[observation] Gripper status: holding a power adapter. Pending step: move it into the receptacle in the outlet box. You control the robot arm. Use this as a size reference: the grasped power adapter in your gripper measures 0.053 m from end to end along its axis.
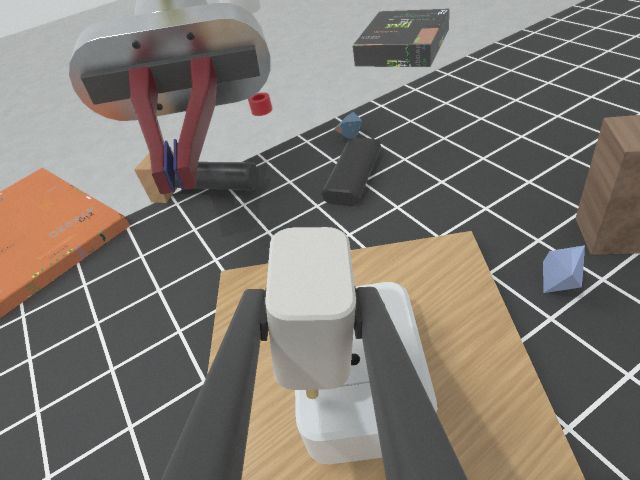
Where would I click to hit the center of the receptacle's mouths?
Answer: [350, 338]
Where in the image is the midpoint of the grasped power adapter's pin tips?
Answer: [311, 370]
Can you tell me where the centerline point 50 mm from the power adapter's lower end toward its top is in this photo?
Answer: [310, 273]
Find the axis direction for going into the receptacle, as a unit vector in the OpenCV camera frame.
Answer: [0.16, 0.72, 0.68]
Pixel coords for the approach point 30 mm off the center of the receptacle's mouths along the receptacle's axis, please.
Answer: [340, 288]
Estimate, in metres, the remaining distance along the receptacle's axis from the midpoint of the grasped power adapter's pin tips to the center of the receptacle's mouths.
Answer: 0.004 m
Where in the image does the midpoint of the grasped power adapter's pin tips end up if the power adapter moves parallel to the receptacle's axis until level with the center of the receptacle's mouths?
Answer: [313, 376]
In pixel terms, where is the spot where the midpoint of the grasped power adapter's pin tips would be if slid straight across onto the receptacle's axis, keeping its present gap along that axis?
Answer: [349, 332]
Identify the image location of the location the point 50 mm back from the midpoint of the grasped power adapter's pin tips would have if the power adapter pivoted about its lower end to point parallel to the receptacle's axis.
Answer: [282, 279]
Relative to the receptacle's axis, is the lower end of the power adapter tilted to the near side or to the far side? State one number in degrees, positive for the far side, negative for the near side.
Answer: 0
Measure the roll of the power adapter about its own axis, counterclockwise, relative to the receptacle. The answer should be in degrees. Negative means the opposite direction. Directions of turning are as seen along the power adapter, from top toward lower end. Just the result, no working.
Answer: -2
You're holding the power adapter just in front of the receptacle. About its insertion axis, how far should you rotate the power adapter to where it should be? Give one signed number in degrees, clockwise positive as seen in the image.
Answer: -2°
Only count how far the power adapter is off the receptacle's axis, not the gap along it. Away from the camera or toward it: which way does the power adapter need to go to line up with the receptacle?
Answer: away
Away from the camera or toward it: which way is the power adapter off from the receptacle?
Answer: toward
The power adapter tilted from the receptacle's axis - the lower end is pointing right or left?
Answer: left
